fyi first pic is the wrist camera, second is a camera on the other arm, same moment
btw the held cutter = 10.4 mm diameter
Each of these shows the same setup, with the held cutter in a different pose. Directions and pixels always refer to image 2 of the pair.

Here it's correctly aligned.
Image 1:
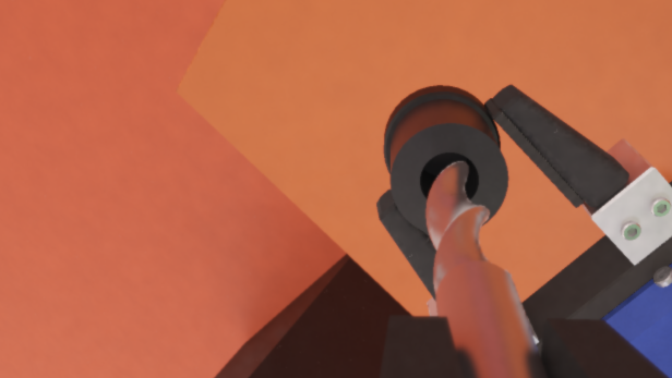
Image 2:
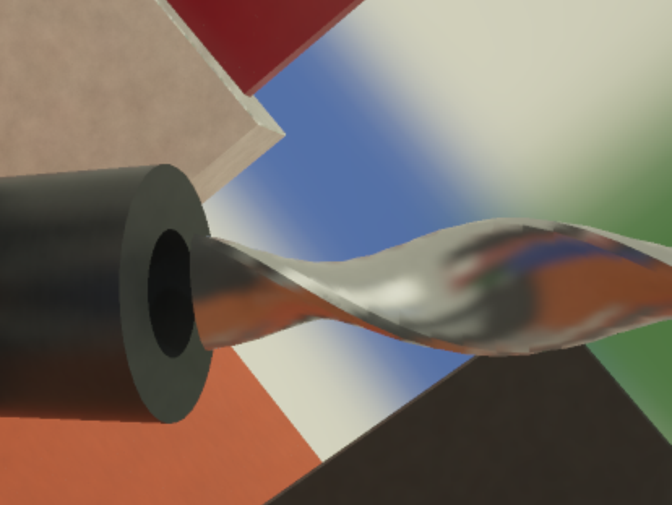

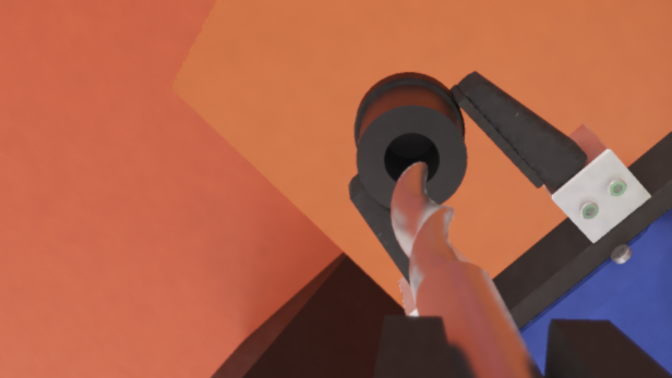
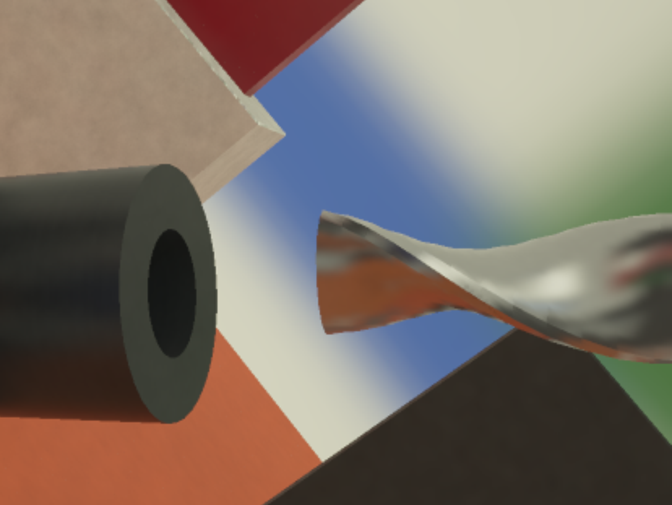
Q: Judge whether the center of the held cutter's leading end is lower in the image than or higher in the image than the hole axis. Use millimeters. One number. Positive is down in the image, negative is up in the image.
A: -1.4
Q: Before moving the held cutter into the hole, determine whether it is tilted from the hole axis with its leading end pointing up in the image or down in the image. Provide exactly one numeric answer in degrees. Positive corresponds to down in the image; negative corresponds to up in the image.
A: -4.1
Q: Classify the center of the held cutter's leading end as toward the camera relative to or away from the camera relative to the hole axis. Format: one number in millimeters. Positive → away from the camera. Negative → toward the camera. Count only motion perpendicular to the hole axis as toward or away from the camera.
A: -0.6
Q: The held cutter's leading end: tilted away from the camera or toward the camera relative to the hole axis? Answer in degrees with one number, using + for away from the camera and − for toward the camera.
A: 3.7
